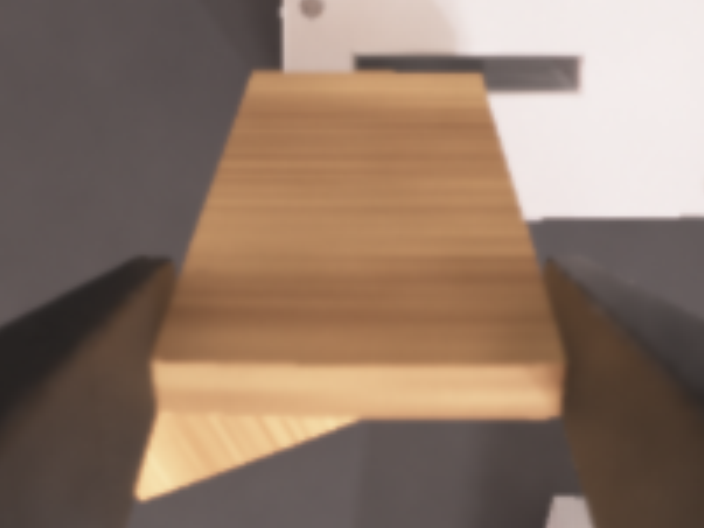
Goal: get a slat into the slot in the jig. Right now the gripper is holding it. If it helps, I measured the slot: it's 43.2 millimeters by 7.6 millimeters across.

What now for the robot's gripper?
Tilt the slat's tail end 3.8 degrees toward the top of the picture, pivoting on its leading end. Shift the slat 19.5 mm to the right and 2.2 mm toward the top of the picture. Then push it straight in.
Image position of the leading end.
(366,89)
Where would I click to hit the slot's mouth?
(469,74)
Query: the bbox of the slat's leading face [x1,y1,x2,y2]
[252, 71, 480, 107]
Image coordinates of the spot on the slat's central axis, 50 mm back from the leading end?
(363,200)
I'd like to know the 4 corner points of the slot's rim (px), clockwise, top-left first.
(355,54), (581,55), (579,93), (355,93)
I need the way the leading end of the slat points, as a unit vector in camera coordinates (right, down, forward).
[0.02, -0.36, 0.93]
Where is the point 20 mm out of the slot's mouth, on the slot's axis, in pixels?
(480,101)
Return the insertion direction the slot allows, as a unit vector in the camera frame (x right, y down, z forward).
[0.00, -0.30, 0.96]
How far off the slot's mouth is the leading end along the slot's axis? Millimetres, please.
Hard to tell from this far: probably 0 to 20 mm. A closer look would help.
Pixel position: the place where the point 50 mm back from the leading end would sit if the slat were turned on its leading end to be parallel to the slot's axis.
(368,179)
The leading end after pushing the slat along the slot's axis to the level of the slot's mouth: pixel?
(366,84)
